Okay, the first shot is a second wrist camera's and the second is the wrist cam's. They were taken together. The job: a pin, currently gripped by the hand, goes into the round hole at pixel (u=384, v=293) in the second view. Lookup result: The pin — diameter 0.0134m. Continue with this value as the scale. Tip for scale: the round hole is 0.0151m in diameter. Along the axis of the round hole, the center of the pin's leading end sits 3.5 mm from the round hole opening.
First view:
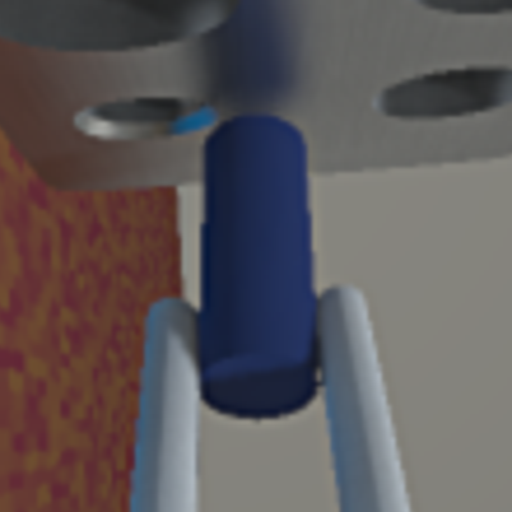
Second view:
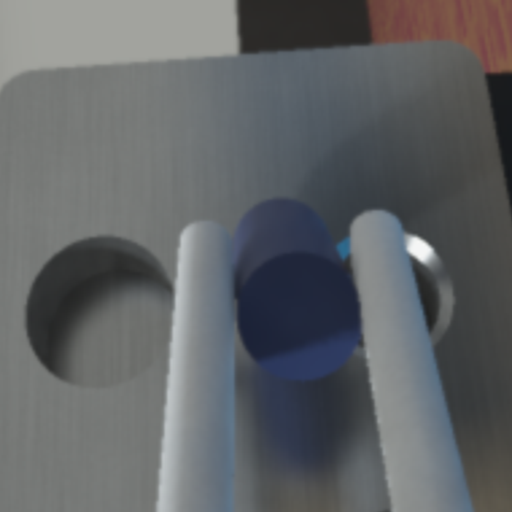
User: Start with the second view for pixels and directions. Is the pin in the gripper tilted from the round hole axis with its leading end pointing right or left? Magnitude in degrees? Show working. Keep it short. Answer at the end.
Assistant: Leading end at (281,247)
30 mm back along its center line: (295,301)
If it were straight, that would be at (273,160)
The difference has a component of 26.1 px right
At about 8.88 px/mm, that's 26.1 / 8.88 = 2.9 mm
Its tail end leans asin(2.9 / 30) = 6° that way, so its leading end points left
So: Left, 6°
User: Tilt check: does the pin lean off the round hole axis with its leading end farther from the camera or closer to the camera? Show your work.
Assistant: Leading end at (281,247)
30 mm back along its center line: (295,301)
If it were straight, that would be at (273,160)
The difference has a component of 127.2 px closer to the camera
At about 8.53 px/mm, that's 127.2 / 8.53 = 14.9 mm
Its tail end leans asin(14.9 / 30) = 30° that way, so its leading end points farther from the camera
So: Farther
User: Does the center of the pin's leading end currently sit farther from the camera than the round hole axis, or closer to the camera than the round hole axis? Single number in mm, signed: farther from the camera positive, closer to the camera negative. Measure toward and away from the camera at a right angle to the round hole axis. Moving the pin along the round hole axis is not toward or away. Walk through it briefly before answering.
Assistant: The second view: leading end at (281,247), round hole at (384,293)
The first view: leading end at (254,150), round hole at (145,119)
Let g be the gap along the axis, d the offset away from the second view's camera, and s the offset to the right in the second view
s ≈ -14.0 mm
In the second view it looks 3.5 mm out along the axis: 0.29 g + 0.95 d + 0.14 s = 3.5
In the first view it looks 4.8 mm out along the axis: 0.96 g + 0.28 d - 0.01 s = 4.8
Solving: g = 3.5 mm, d = 4.7 mm
So: +4.7
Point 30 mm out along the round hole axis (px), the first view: (157,358)
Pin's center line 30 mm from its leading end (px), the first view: (257,340)
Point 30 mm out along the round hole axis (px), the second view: (395,214)
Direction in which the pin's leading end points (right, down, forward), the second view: [0.04, 0.04, 1.00]
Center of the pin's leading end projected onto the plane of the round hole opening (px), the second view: (282,255)
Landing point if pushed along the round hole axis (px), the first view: (252,124)
